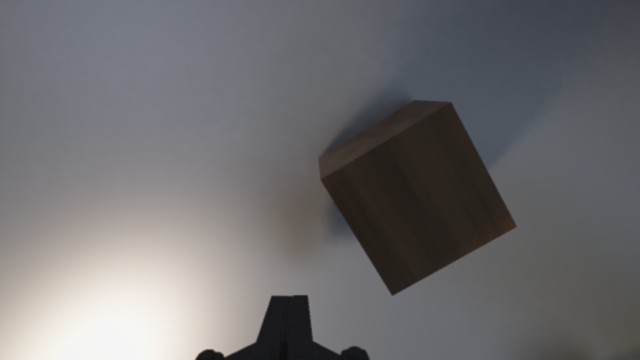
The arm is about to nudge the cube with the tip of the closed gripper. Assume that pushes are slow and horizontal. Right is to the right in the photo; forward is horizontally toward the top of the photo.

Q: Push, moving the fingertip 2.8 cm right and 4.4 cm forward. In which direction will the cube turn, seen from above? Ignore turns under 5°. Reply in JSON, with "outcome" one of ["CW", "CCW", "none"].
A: {"outcome": "CW"}
